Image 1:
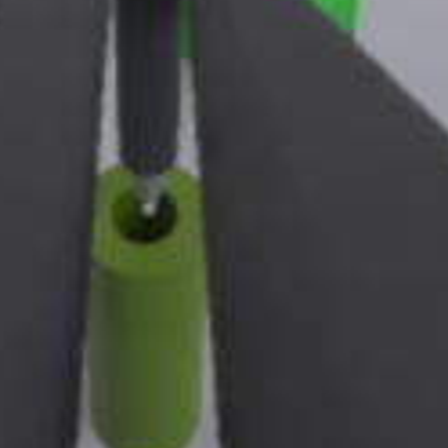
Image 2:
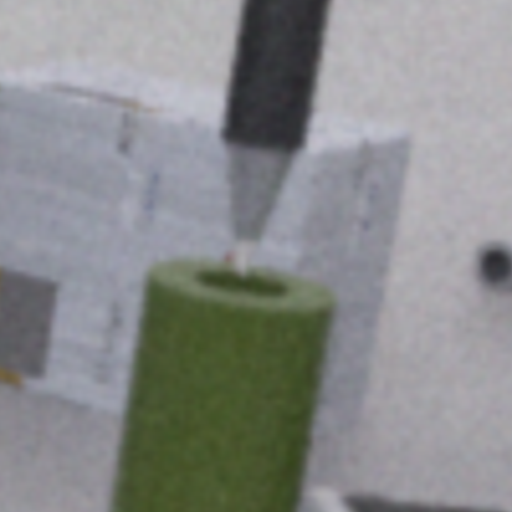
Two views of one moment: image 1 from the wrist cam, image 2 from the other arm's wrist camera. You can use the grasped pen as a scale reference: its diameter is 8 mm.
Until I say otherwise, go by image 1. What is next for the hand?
It's lined up and straight, so push it straight in.
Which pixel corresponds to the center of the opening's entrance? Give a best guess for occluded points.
[144, 214]
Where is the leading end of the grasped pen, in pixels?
[148, 211]
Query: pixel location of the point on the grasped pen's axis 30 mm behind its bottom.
[148, 55]
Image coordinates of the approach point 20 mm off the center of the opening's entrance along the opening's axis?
[144, 115]
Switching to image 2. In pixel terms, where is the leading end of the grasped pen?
[240, 271]
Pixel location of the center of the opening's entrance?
[241, 283]
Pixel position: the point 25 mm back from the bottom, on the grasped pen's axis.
[284, 12]
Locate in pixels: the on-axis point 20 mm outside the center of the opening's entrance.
[276, 78]
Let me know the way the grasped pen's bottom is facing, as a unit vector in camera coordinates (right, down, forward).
[-0.10, 0.96, 0.26]
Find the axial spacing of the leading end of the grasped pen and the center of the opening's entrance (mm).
1.2 mm
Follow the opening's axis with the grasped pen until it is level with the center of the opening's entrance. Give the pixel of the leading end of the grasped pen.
[238, 284]
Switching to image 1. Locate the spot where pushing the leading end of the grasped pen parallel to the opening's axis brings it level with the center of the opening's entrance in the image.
[148, 217]
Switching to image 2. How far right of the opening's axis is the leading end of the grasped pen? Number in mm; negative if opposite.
-0.3
